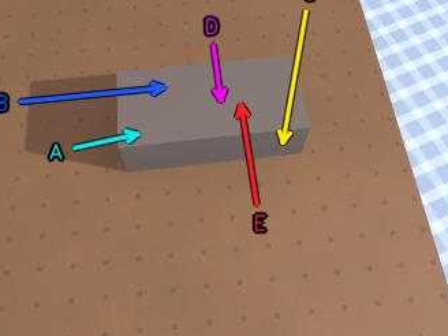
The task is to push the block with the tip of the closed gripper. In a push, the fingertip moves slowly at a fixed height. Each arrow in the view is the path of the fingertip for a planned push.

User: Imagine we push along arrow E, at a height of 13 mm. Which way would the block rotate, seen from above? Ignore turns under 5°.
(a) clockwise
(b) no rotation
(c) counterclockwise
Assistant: c
